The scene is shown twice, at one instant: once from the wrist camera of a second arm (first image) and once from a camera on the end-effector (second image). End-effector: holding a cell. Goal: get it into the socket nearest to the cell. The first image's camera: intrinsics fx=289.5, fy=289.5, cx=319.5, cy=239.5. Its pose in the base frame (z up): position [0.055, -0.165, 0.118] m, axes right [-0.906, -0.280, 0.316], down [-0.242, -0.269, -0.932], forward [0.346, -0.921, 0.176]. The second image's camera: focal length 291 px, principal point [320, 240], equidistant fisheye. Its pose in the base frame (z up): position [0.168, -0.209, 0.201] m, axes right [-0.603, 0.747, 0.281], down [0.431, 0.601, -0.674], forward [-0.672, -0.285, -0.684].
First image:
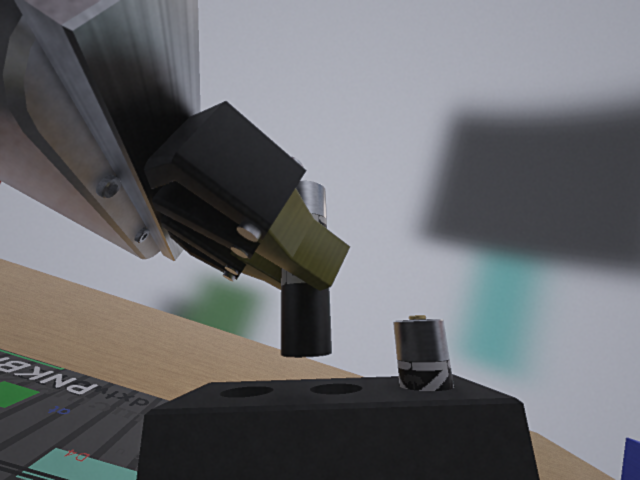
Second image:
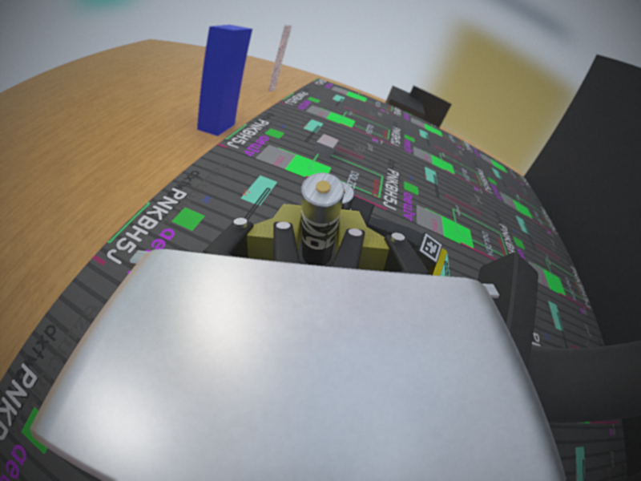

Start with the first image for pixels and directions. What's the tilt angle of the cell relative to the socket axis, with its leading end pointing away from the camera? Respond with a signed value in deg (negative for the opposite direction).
1

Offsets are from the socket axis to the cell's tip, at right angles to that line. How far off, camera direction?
3.5 mm too close to the camera.

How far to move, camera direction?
3.5 mm away from the camera.
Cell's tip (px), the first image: [306, 355]
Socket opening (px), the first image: [336, 388]
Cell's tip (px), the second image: [316, 253]
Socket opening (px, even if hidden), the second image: [316, 246]
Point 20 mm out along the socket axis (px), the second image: [318, 226]
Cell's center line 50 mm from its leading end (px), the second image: [323, 188]
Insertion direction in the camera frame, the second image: [-0.04, 0.47, 0.88]
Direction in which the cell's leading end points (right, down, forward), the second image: [-0.05, 0.47, 0.88]
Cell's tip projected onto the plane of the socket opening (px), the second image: [316, 261]
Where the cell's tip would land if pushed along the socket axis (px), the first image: [307, 392]
